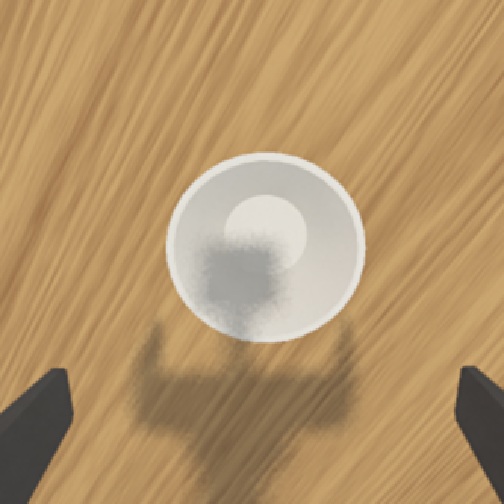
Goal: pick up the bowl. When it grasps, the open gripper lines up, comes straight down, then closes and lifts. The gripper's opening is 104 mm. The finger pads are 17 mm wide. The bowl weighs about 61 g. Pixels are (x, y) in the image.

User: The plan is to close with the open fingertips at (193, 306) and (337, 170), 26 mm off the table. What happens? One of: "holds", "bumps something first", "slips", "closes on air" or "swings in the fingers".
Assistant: holds
